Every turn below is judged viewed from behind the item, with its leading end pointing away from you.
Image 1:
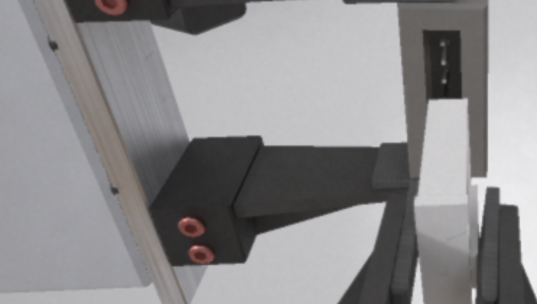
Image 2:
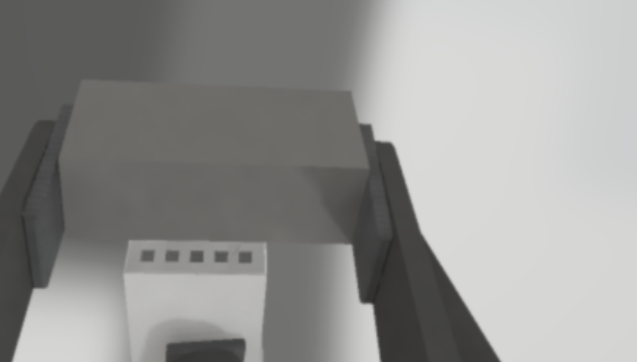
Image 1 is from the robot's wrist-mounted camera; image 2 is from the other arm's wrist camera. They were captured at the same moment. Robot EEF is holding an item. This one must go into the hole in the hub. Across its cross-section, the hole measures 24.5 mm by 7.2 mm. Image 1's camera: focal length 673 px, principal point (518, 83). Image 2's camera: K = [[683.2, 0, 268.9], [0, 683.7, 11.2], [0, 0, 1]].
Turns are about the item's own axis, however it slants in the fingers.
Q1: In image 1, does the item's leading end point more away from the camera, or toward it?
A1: Away
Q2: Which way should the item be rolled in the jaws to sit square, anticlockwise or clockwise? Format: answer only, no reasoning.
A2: Clockwise
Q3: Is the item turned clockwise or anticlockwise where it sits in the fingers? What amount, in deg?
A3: 7.2 degrees anticlockwise
